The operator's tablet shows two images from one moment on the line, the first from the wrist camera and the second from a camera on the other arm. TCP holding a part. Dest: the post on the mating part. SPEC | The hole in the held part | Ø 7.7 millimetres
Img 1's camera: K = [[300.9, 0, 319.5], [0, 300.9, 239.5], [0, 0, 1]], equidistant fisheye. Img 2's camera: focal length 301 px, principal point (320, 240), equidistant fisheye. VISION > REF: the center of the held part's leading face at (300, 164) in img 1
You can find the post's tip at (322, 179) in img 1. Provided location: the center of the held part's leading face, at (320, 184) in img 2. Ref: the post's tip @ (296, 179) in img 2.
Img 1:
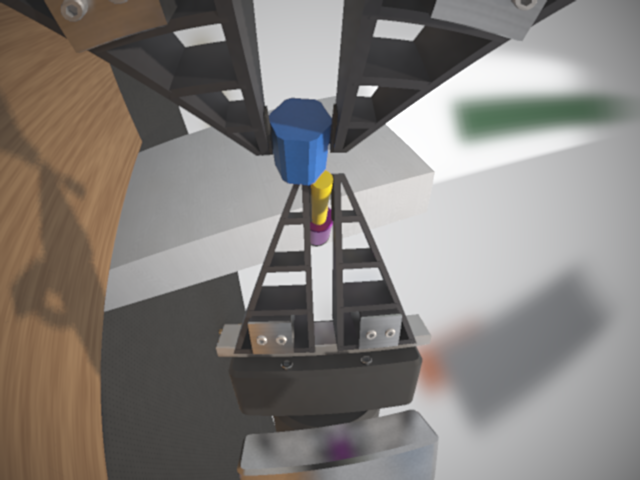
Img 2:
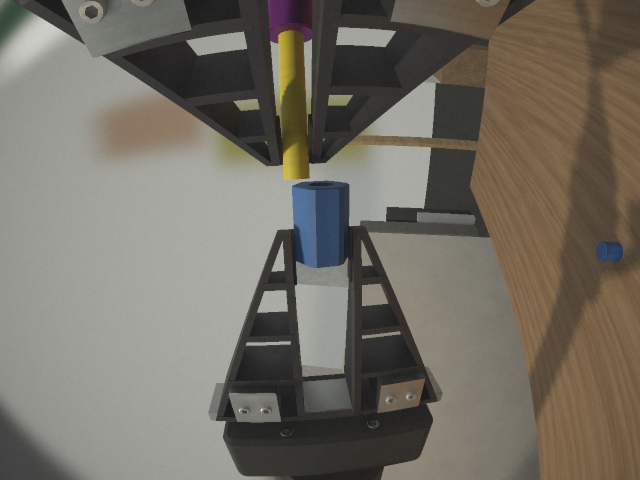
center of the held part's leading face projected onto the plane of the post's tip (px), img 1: (300, 167)
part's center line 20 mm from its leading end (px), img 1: (300, 126)

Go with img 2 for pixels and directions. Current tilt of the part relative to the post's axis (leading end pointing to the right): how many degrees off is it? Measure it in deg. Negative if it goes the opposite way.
+1
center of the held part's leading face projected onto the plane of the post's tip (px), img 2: (320, 177)
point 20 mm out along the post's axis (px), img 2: (300, 246)

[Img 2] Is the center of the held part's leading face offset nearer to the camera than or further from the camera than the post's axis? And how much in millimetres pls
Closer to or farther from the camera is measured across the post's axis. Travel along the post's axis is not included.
further, 5 mm

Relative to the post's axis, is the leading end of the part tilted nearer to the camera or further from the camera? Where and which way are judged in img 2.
nearer
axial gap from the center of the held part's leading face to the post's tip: 2 mm
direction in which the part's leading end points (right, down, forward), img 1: [-0.05, 0.32, 0.94]
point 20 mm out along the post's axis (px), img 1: (324, 150)

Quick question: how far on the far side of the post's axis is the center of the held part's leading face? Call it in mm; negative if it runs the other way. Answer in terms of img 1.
+4

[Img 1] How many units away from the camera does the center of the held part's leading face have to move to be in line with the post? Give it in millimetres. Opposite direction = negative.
-4
